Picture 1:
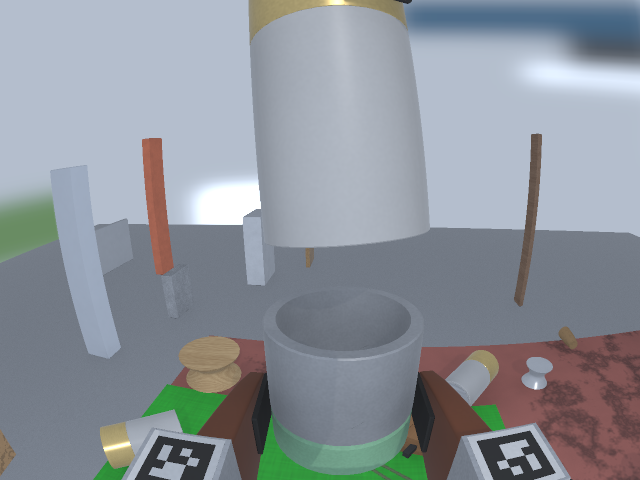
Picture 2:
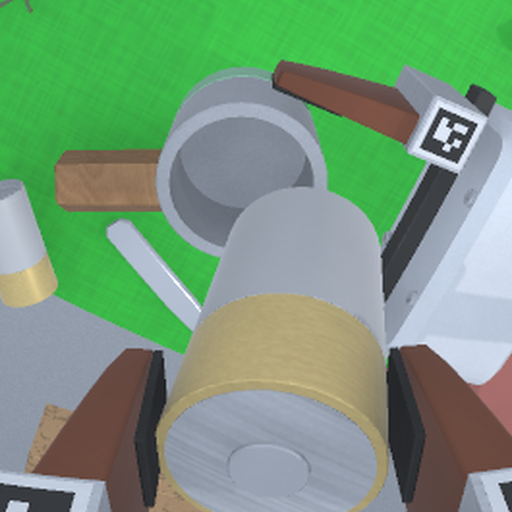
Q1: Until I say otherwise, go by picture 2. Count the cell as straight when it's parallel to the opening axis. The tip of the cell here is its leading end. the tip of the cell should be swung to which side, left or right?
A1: left
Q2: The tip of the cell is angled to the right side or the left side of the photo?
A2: It is angled to the right side.
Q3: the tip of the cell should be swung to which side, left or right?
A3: left
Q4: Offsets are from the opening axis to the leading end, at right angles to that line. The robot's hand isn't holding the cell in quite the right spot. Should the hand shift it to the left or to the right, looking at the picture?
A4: It should shift it to the left.
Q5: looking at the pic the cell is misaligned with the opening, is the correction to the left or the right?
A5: to the left
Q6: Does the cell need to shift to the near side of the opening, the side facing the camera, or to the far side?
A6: near
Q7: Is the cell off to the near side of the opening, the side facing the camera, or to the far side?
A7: far
